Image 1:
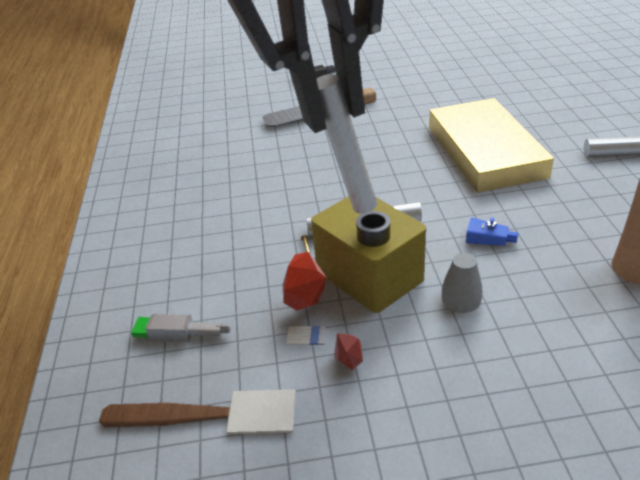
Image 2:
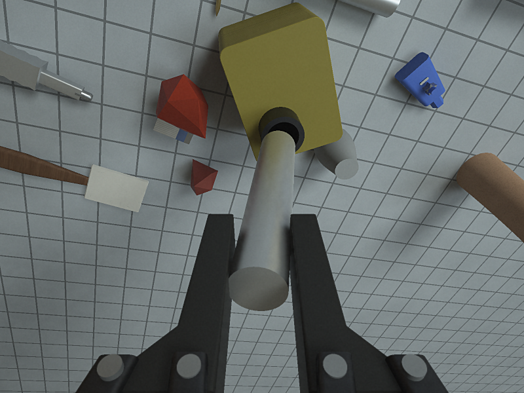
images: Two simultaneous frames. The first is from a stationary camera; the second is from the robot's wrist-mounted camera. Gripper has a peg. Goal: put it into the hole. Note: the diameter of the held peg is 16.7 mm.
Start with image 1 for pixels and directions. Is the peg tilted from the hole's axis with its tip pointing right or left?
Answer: right

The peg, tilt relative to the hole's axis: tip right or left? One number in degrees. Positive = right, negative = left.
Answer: 13

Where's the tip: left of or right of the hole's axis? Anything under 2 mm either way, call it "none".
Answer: left

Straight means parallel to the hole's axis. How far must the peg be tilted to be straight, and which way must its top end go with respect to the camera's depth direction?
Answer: 2 degrees, top end away from the camera

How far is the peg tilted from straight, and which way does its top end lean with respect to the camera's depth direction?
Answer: 2 degrees, top end toward the camera

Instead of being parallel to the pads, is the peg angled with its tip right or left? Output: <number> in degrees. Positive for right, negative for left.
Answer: 6

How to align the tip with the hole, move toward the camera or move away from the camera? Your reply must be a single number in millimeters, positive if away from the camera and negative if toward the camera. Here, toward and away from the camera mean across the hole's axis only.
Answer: 0.4
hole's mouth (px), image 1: [373, 221]
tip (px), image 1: [365, 205]
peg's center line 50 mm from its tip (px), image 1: [344, 143]
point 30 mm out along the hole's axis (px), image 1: [372, 184]
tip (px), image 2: [278, 146]
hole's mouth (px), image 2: [283, 137]
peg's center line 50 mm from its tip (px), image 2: [270, 201]
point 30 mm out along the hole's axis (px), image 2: [293, 166]
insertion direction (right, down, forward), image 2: [-0.12, -0.59, 0.80]
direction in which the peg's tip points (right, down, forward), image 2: [0.10, -0.53, 0.84]
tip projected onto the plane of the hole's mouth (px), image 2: [274, 134]
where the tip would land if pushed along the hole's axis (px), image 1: [365, 221]
